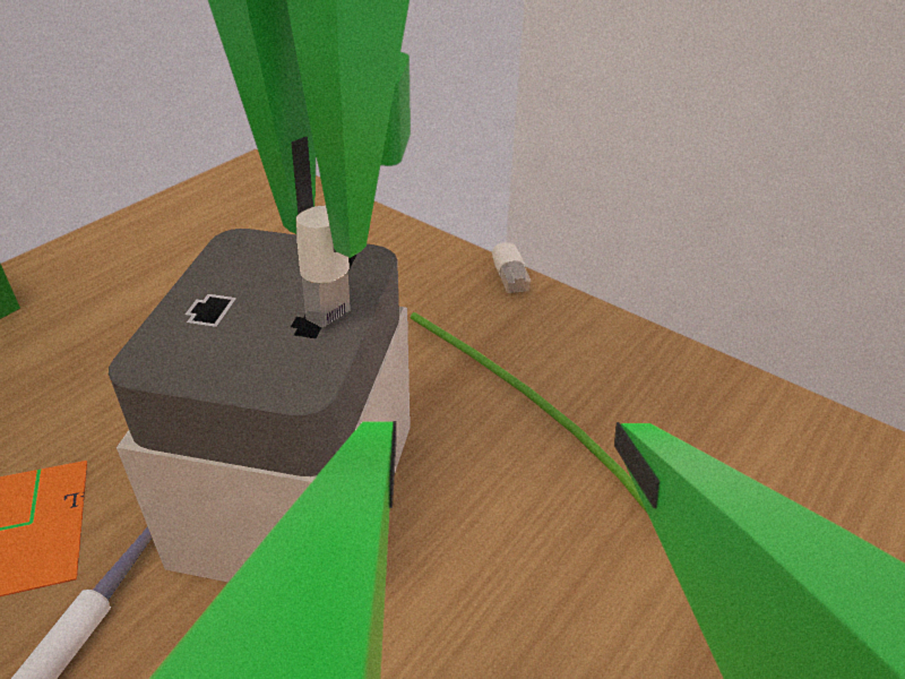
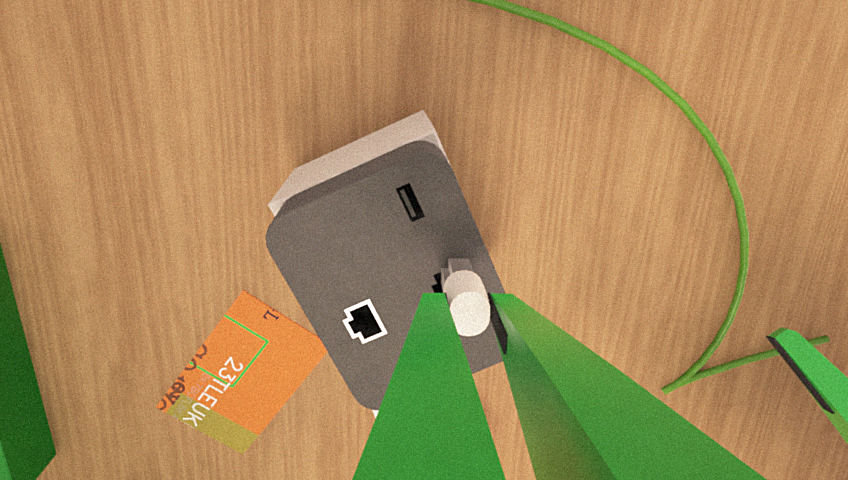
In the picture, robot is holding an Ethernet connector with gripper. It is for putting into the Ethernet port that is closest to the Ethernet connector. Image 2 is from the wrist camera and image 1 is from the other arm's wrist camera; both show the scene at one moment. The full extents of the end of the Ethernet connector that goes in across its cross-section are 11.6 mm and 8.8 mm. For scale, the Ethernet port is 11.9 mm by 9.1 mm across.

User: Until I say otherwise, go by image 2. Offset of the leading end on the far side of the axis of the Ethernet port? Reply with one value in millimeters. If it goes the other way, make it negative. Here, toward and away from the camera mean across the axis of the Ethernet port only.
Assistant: -3.7

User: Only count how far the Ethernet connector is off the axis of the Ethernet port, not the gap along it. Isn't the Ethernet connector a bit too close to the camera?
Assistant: Yes

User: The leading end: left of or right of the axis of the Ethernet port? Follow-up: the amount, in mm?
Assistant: Right, 3.8 mm

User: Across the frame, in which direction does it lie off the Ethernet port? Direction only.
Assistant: right

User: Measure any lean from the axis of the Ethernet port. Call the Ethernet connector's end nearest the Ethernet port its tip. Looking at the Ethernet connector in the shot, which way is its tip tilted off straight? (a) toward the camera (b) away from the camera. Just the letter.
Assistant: b

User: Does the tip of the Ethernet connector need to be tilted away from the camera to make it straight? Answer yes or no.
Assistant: no

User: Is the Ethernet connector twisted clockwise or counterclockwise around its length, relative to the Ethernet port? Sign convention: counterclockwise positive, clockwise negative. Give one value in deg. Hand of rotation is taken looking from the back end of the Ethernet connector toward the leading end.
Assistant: -25

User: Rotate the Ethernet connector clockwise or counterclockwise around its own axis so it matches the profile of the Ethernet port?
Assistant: Counterclockwise
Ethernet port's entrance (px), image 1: (311, 324)
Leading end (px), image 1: (328, 315)
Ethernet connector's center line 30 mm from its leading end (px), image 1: (321, 223)
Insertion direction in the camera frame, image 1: [-0.02, 0.76, 0.65]
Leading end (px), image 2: (457, 274)
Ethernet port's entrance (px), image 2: (449, 285)
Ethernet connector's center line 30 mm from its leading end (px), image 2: (468, 311)
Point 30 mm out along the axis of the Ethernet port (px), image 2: (461, 329)
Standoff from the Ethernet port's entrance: 1.6 mm
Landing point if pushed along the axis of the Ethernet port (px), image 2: (457, 272)
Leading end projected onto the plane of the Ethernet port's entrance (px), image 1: (328, 319)

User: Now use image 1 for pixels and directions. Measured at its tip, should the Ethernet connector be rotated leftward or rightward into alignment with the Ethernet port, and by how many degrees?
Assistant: Rightward, 2°

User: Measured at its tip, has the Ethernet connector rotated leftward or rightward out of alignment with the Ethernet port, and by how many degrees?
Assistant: Leftward, 2°
